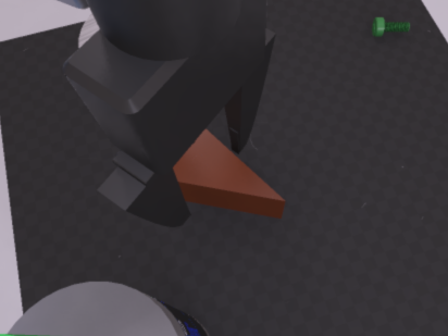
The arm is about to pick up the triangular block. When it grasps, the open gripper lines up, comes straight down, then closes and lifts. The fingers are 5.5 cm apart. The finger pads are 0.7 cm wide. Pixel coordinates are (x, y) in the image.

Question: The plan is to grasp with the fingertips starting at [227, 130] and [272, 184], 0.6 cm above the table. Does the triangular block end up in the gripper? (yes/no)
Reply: no
